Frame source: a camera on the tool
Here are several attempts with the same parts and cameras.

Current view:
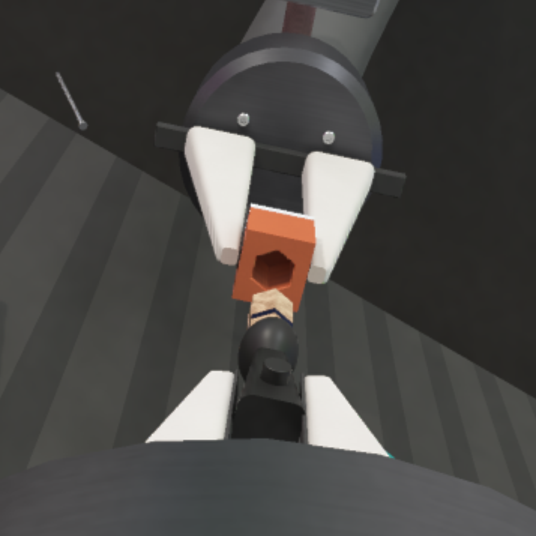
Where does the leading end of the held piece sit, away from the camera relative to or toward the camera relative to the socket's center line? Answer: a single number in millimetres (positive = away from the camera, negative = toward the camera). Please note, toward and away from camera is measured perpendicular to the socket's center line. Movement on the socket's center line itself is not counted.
-0.1
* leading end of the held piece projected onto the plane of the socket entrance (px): (272, 271)
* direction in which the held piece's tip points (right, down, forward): [0.11, -0.49, 0.87]

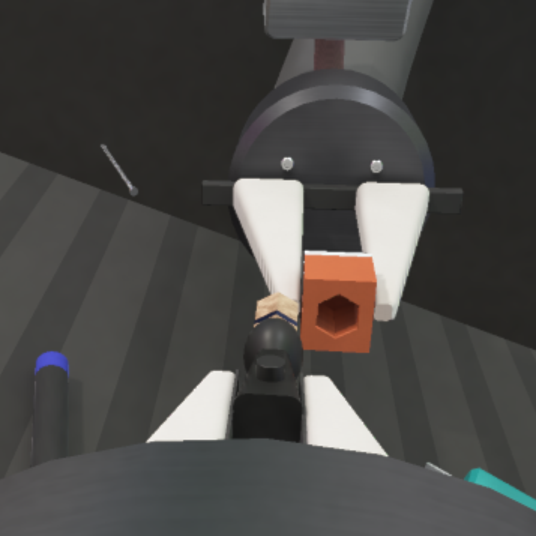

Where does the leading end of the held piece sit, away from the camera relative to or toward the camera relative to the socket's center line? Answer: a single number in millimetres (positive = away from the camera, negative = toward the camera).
-8.2
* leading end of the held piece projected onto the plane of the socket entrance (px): (279, 288)
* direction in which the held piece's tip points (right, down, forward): [0.13, -0.47, 0.87]

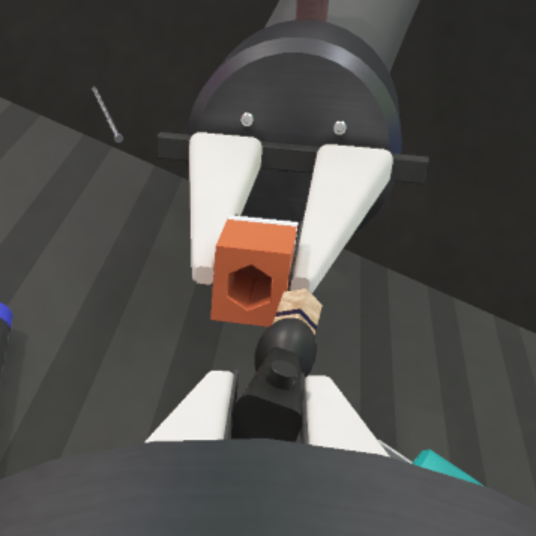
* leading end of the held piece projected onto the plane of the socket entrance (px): (300, 299)
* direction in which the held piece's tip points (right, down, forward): [0.24, -0.49, 0.84]

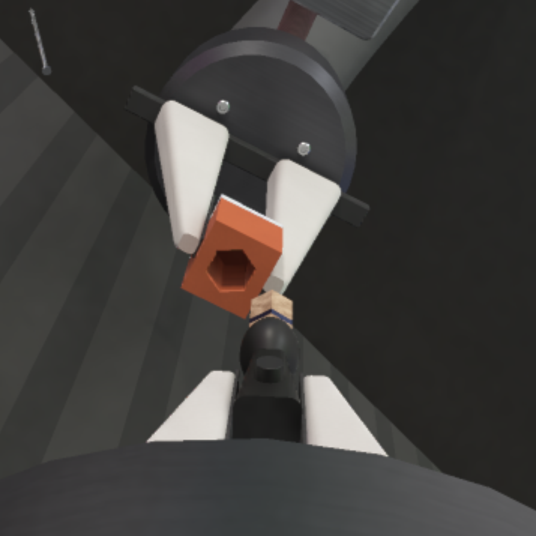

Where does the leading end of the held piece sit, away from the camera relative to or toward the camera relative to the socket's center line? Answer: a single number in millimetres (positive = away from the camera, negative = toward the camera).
5.9
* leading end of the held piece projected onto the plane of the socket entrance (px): (271, 295)
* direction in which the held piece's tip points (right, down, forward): [0.11, -0.48, 0.87]

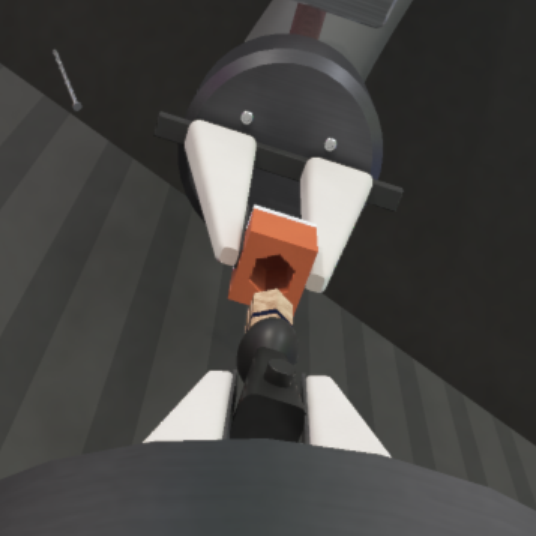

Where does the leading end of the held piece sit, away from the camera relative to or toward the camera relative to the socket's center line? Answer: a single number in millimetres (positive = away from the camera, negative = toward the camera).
0.0
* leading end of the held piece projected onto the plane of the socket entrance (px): (271, 275)
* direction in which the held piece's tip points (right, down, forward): [0.11, -0.49, 0.86]

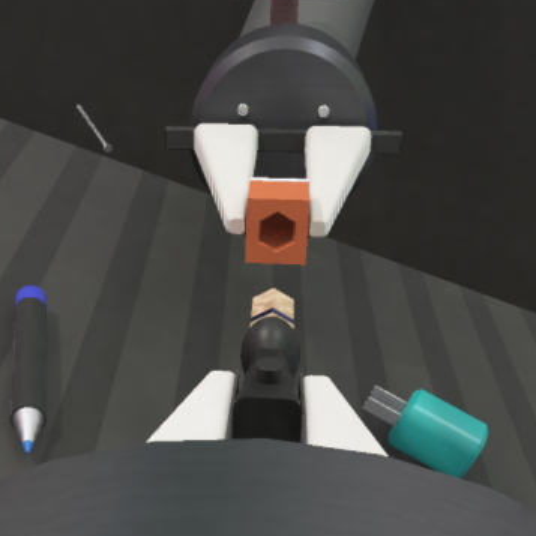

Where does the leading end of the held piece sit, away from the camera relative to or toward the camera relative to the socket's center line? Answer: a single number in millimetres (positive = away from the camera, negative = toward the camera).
0.0
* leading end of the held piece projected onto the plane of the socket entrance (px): (276, 232)
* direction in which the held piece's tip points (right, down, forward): [0.11, -0.49, 0.87]

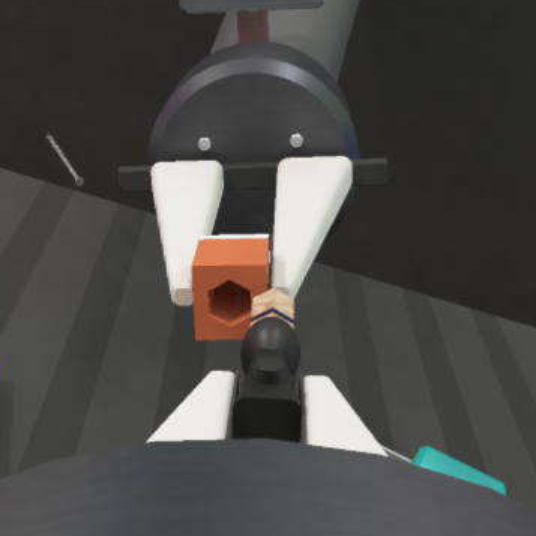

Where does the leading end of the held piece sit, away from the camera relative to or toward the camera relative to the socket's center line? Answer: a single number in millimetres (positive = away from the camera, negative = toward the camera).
-1.5
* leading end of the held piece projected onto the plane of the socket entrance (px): (273, 301)
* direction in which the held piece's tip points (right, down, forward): [0.11, -0.49, 0.87]

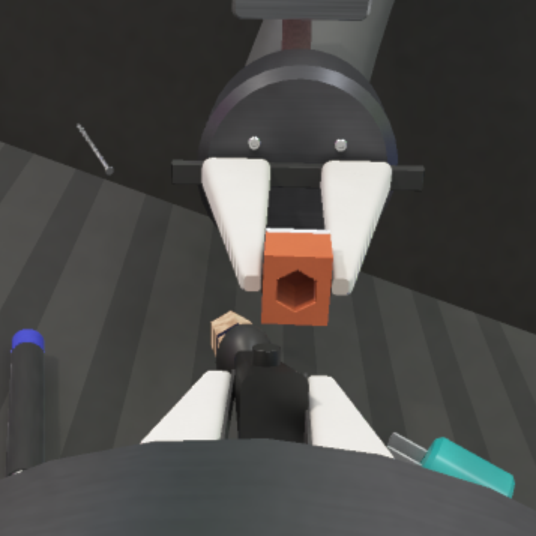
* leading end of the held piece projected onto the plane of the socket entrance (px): (236, 288)
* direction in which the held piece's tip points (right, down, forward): [-0.08, -0.33, 0.94]
